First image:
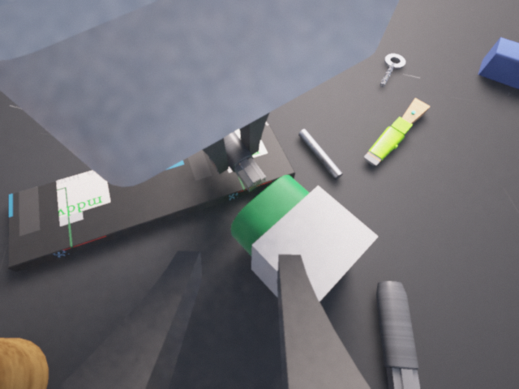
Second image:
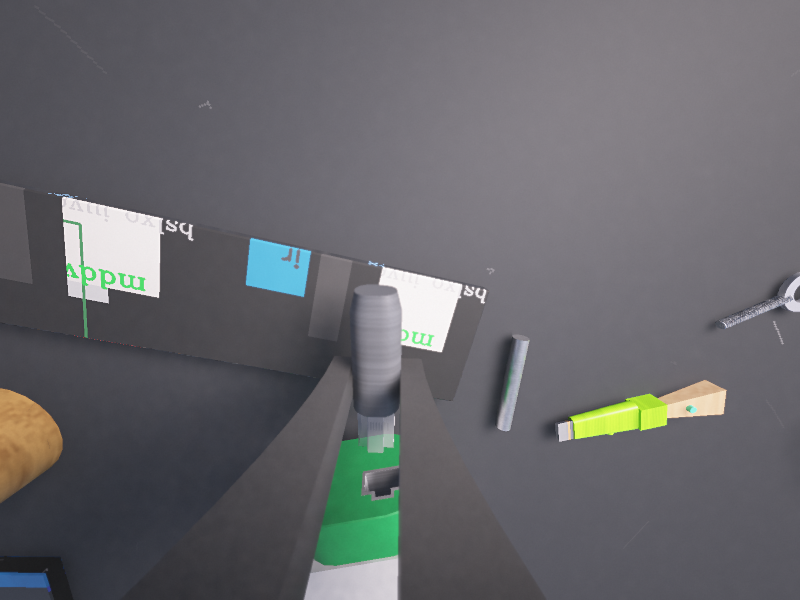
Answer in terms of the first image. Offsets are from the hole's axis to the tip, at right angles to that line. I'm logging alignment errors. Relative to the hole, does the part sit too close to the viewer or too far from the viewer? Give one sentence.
It sits too far from the viewer.

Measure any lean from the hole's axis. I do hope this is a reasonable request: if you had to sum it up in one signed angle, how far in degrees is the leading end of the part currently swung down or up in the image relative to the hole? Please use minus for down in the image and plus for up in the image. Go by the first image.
-11°

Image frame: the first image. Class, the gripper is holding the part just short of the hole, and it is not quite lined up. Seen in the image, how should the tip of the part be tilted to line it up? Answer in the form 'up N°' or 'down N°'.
up 11°

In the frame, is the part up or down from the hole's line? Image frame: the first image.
It's down from the line in the frame.

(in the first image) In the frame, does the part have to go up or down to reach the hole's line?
It has to go up in the frame.
